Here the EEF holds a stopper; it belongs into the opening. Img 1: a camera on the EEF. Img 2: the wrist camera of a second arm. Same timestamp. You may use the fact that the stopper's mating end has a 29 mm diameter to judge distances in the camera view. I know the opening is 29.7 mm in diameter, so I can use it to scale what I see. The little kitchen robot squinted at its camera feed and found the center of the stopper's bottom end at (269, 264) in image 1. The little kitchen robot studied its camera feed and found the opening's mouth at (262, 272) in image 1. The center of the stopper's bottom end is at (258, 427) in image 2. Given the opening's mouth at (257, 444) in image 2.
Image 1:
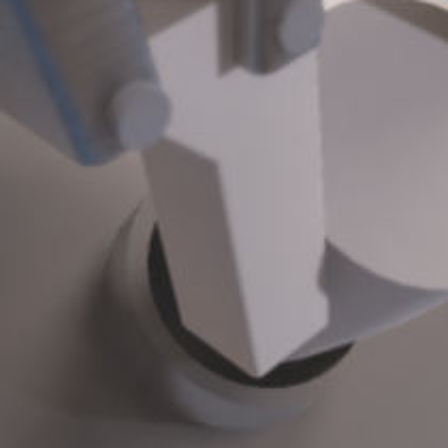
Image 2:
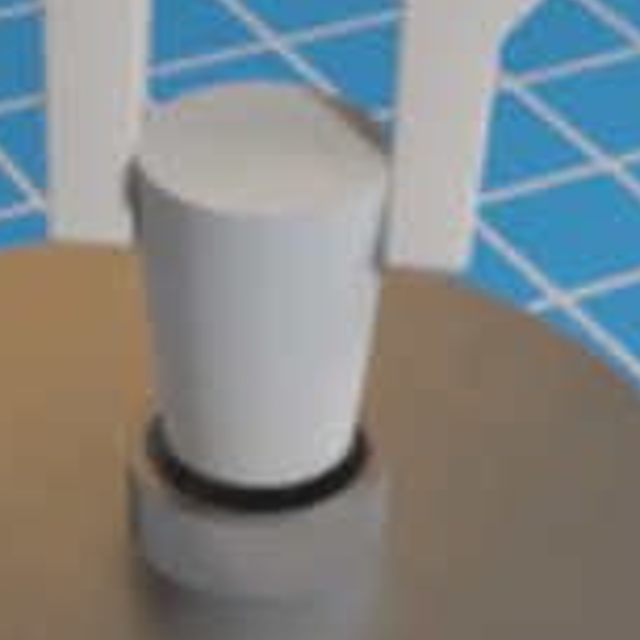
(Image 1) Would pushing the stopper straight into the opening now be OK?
Yes. It's lined up and straight, so slide it straight in.
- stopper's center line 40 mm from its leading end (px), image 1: (414, 142)
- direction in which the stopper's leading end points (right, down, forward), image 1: [-0.43, 0.33, 0.84]
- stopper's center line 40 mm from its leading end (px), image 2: (264, 156)
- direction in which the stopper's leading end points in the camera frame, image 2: [-0.05, 0.71, 0.70]
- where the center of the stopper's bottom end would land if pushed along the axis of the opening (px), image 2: (257, 444)
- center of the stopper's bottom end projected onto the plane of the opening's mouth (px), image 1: (261, 271)
